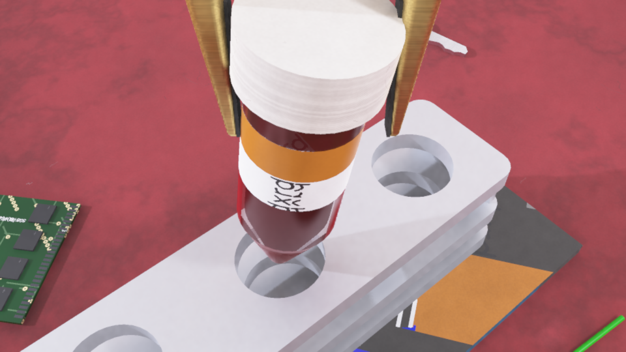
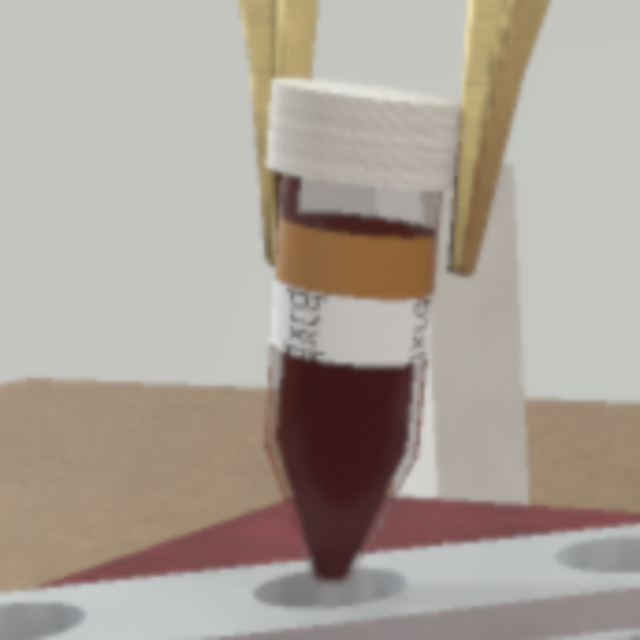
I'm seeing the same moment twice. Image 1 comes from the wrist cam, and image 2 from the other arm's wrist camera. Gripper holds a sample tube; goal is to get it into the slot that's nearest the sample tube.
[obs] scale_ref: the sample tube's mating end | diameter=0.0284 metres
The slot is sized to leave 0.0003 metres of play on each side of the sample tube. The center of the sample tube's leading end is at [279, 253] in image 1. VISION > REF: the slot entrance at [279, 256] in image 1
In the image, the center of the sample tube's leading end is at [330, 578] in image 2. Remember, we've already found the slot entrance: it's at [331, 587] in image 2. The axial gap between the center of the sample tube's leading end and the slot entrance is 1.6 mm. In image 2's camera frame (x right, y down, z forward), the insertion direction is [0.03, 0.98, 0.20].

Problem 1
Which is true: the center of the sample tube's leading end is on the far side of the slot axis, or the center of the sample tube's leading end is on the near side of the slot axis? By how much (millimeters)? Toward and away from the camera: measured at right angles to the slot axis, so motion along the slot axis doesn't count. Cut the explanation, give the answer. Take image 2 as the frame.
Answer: 0.0 mm
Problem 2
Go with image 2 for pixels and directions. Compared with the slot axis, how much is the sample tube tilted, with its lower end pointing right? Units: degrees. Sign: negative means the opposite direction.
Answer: -8
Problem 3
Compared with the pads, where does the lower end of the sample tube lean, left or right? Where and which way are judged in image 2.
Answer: Left
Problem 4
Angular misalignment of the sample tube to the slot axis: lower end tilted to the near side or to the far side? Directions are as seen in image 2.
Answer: Far side
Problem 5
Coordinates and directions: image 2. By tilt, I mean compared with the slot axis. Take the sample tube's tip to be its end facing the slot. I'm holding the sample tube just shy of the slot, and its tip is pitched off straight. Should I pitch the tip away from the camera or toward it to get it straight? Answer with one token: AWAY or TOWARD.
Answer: TOWARD
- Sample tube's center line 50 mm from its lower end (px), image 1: [297, 151]
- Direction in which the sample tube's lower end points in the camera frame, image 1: [-0.13, 0.61, 0.78]
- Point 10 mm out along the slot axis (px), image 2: [327, 535]
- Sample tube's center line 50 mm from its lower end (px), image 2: [352, 317]
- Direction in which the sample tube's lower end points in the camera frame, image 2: [-0.12, 0.96, 0.26]
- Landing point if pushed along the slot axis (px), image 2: [331, 587]
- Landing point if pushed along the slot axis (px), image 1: [279, 256]
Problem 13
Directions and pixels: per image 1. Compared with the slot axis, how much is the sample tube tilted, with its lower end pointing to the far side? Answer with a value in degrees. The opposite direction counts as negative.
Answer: 2
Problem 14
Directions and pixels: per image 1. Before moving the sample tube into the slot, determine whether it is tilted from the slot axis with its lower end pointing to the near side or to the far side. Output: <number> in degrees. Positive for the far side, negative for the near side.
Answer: 2
